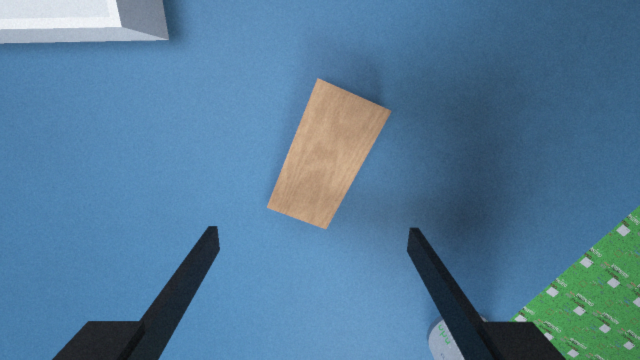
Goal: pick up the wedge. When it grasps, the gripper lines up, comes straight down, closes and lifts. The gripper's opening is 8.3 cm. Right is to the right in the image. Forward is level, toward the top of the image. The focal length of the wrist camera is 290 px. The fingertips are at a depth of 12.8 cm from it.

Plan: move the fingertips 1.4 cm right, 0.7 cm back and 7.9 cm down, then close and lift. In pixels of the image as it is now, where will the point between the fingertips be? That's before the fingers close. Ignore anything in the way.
[334, 188]

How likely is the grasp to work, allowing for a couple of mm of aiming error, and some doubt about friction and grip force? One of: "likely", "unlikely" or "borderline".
unlikely
